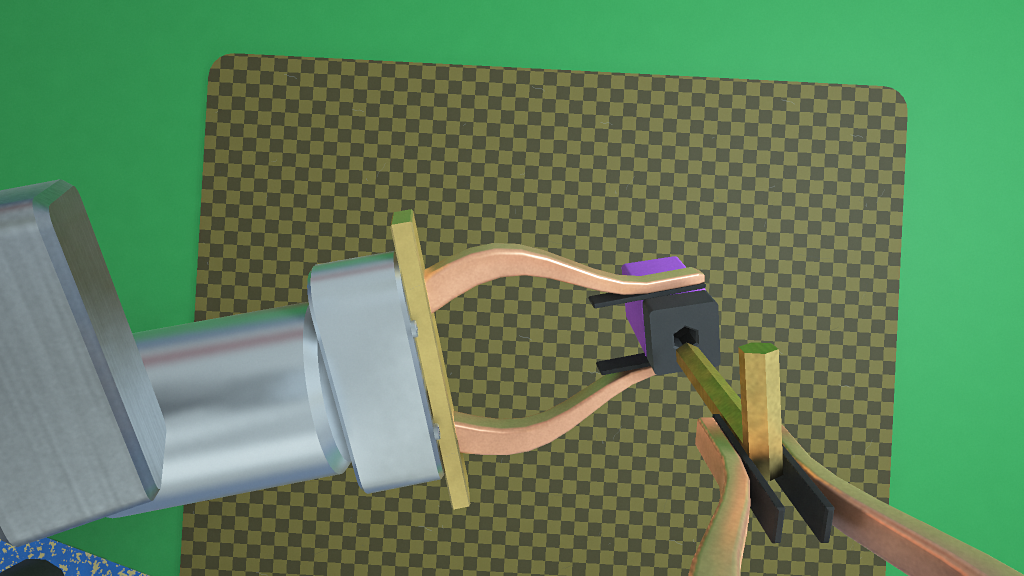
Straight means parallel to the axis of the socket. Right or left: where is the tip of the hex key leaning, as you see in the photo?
right

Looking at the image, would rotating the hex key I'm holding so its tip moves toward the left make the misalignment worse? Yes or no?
No

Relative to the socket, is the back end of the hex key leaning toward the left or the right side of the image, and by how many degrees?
Toward the left side, 3 degrees

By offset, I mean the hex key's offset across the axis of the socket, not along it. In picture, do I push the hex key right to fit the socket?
Yes

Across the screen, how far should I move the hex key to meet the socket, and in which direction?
2 mm to the right

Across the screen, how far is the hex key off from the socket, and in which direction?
2 mm to the left

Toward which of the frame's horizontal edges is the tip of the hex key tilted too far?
Toward the bottom edge

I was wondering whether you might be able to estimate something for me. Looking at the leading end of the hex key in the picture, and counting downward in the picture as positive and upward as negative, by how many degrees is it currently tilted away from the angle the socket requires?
+8°
